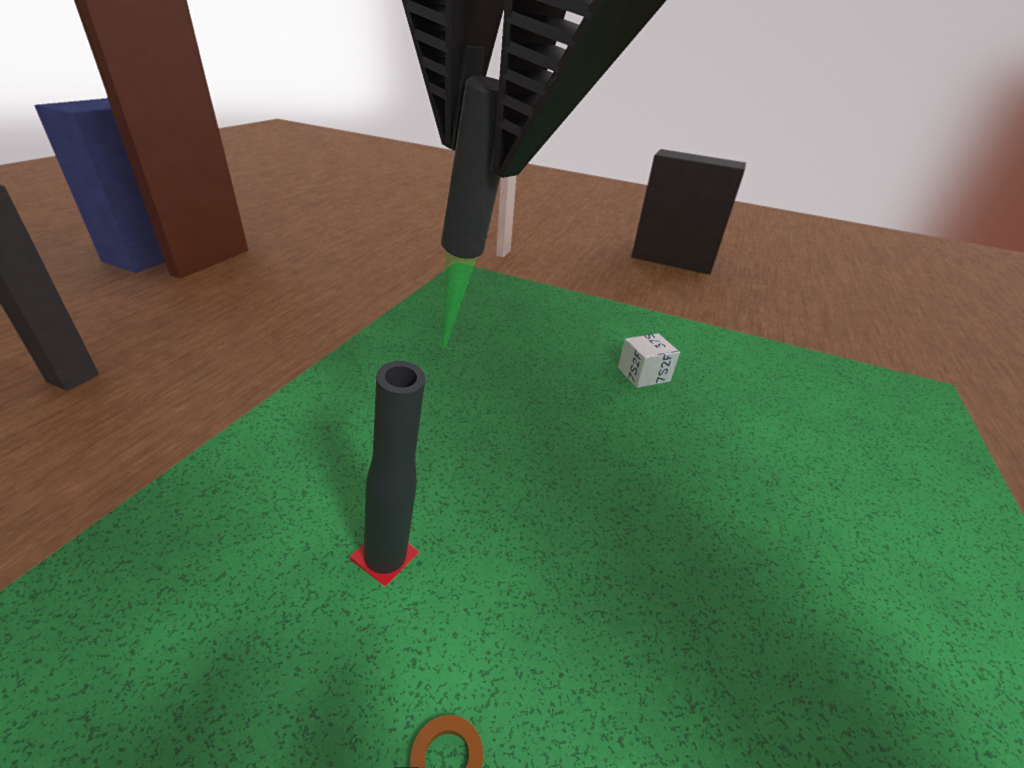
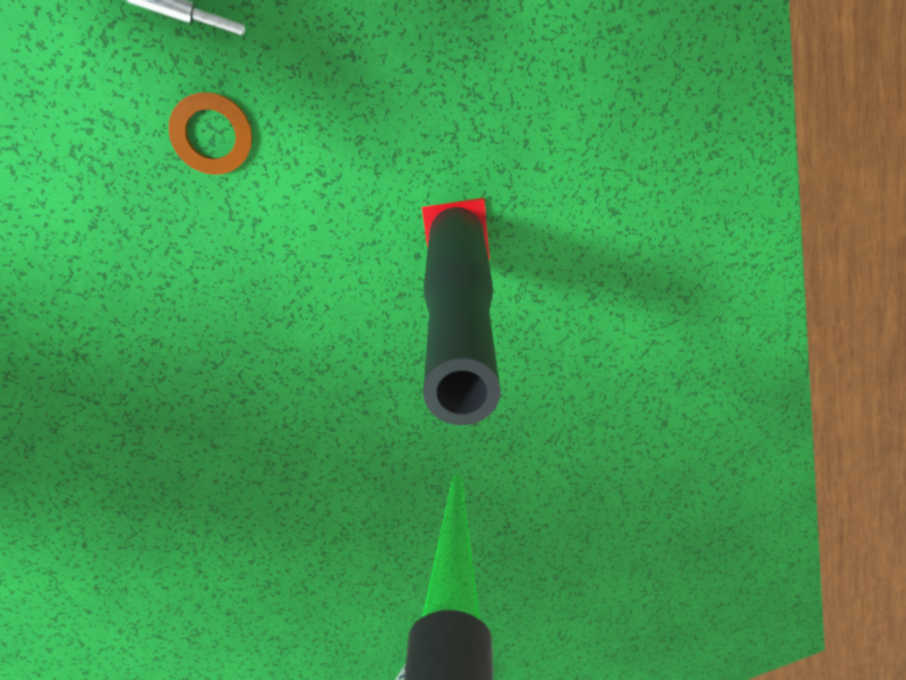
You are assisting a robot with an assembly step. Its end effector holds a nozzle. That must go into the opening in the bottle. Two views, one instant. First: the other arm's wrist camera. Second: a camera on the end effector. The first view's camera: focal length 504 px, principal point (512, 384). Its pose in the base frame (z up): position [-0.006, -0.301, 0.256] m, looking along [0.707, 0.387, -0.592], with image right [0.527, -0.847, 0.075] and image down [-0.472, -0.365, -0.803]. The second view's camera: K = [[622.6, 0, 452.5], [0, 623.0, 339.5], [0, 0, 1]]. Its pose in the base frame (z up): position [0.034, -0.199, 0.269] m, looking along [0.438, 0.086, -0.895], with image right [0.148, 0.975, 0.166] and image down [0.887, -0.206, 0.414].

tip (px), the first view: (443, 346)
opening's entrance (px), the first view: (401, 376)
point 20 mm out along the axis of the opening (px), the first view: (404, 336)
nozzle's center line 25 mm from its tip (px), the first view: (453, 296)
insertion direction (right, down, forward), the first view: [-0.21, 0.73, 0.65]
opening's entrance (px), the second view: (461, 392)
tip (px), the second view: (457, 478)
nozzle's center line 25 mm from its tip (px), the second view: (453, 552)
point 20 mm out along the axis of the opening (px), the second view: (463, 440)
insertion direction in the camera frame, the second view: [0.00, -0.44, 0.90]
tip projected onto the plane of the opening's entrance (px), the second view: (456, 461)
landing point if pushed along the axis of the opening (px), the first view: (441, 359)
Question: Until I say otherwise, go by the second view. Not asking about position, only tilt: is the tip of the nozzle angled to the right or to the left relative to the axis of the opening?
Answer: right
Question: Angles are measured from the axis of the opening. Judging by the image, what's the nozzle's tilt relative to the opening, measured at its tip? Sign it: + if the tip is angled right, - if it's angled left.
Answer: 2.1°
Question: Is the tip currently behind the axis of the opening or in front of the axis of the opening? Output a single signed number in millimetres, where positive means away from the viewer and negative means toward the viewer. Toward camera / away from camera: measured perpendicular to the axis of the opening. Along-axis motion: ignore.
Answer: 20.6
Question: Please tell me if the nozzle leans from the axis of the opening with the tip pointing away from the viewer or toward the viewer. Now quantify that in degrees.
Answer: 0.2° away
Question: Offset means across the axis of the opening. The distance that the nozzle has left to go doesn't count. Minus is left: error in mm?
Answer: -1.7 mm
